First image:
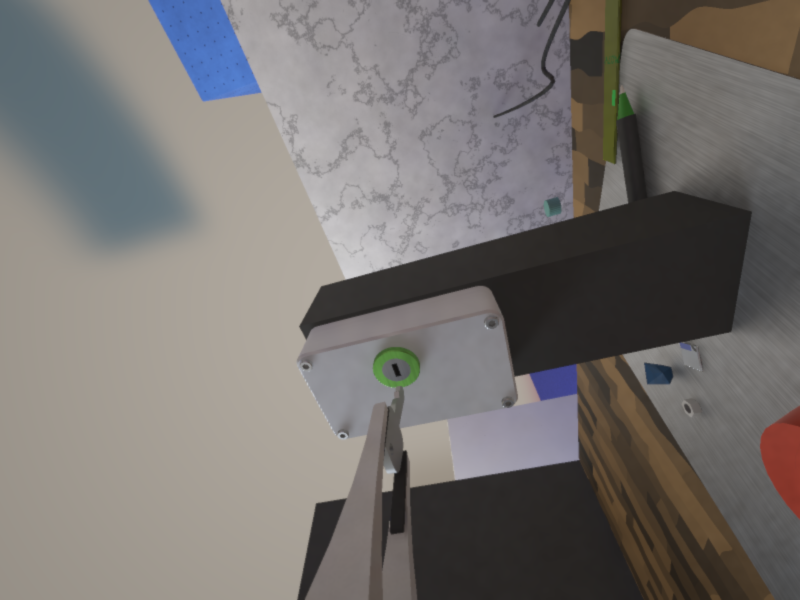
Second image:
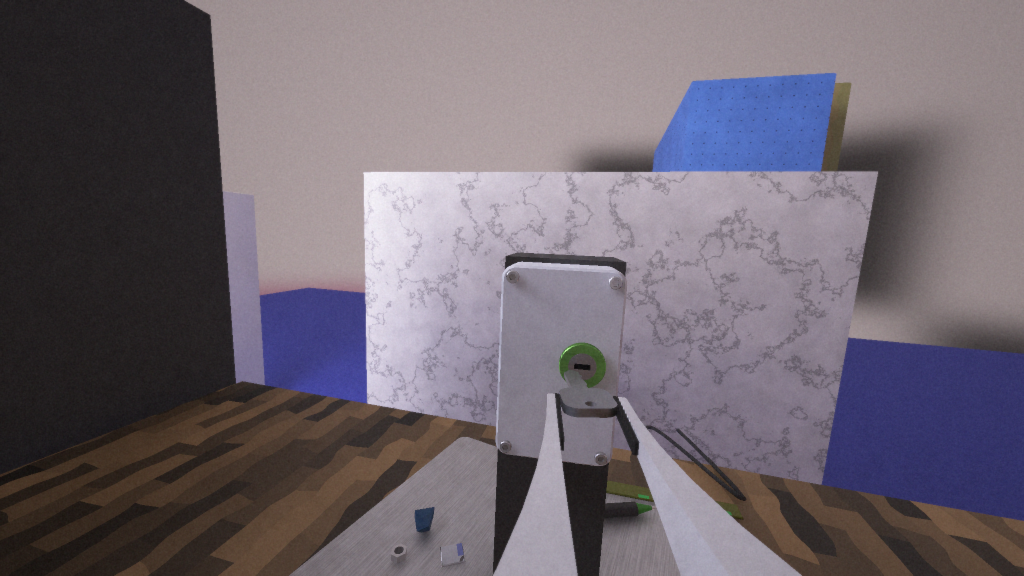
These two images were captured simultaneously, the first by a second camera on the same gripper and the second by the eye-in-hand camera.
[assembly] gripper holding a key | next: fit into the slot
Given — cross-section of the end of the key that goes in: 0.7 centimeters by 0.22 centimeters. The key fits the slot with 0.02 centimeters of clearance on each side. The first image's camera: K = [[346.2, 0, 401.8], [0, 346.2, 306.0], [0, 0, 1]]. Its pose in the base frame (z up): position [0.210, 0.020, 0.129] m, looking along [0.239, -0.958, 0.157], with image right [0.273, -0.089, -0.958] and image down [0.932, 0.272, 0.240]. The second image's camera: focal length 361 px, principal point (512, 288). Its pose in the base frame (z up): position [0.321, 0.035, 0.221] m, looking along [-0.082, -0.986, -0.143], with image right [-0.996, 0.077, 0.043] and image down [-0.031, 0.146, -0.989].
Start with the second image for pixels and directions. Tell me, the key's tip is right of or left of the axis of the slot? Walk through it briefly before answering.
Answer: Leading end at (570, 372), slot at (582, 366)
Gap along the axis ≈ 6.8 mm
Pushed straight in, it lands at (570, 367)
Its miss has a component of 11.7 px left
Scale that way ≈ 2.18 px/mm
Offset = 11.7 / 2.18 = 5.4 mm
Answer: left

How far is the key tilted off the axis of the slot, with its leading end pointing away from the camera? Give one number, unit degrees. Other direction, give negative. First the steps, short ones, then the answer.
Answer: Leading end at (570, 372)
30 mm back along its center line: (585, 399)
If it were straight, that would be at (571, 402)
The difference has a component of 2.0 px toward the camera
At about 2.61 px/mm, that's 2.0 / 2.61 = 0.8 mm
Its rear end leans asin(0.8 / 30) = 2° that way, so its leading end points away from the camera
Answer: 2

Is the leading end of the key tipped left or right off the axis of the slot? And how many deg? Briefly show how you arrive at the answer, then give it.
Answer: Leading end at (570, 372)
30 mm back along its center line: (585, 399)
If it were straight, that would be at (571, 402)
The difference has a component of 14.2 px right
At about 2.78 px/mm, that's 14.2 / 2.78 = 5.1 mm
Its rear end leans asin(5.1 / 30) = 10° that way, so its leading end points left
Answer: left, 10 deg
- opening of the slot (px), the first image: (396, 370)
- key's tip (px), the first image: (400, 388)
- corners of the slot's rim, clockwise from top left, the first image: (391, 364), (396, 363), (401, 375), (396, 376)
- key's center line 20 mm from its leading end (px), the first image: (394, 417)
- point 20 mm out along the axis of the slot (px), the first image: (394, 401)
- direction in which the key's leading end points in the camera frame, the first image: [0.12, -0.34, 0.93]
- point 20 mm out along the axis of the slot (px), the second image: (584, 383)
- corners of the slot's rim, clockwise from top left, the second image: (574, 363), (590, 364), (590, 370), (573, 368)
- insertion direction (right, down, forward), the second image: [0.15, -0.13, 0.98]
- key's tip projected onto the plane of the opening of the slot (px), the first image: (401, 378)
